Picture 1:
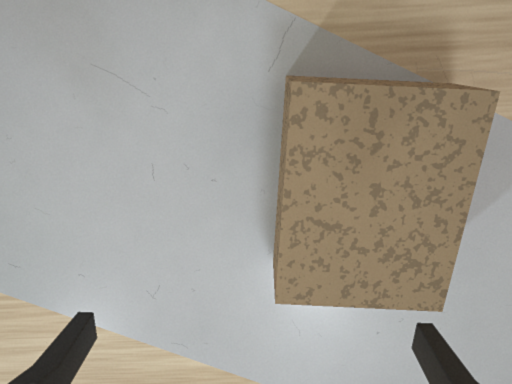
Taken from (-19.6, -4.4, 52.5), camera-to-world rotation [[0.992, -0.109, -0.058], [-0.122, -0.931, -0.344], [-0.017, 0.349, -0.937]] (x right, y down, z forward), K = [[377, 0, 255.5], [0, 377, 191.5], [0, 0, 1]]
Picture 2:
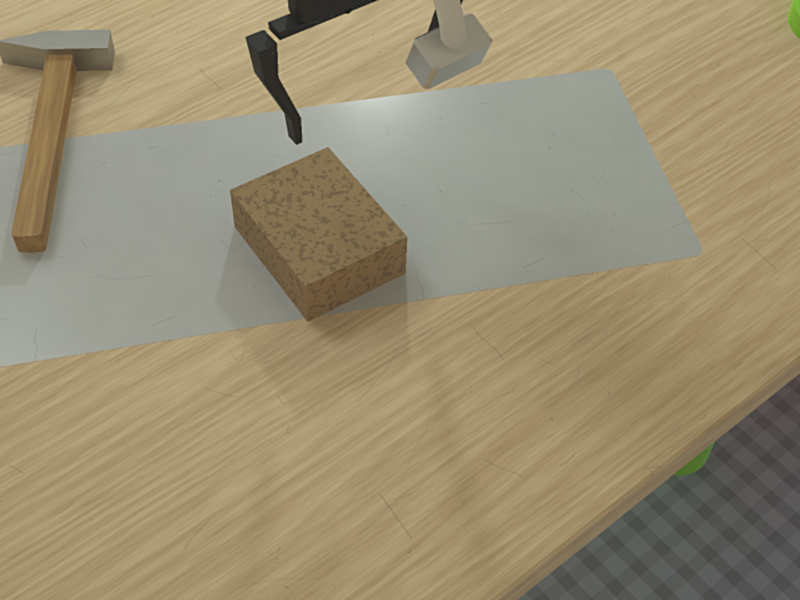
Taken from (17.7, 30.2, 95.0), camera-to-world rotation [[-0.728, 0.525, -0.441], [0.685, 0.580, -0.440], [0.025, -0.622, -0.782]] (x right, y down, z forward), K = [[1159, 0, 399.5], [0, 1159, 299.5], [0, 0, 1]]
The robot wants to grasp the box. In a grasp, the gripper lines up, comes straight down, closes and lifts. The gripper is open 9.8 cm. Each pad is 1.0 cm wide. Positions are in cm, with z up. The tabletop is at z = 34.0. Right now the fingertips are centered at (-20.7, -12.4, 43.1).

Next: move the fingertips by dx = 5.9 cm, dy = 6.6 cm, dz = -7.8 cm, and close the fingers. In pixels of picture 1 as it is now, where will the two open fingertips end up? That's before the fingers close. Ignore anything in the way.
(261, 68) and (488, 75)

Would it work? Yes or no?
No

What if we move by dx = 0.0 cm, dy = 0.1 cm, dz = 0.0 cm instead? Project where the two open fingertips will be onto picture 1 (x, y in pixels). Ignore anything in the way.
(95, 324) and (413, 334)

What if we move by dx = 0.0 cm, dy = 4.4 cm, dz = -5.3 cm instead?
(120, 147) and (366, 154)

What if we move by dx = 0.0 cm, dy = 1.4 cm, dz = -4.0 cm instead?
(128, 228) and (376, 236)

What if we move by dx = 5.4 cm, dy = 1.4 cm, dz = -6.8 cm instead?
(263, 189) and (478, 195)
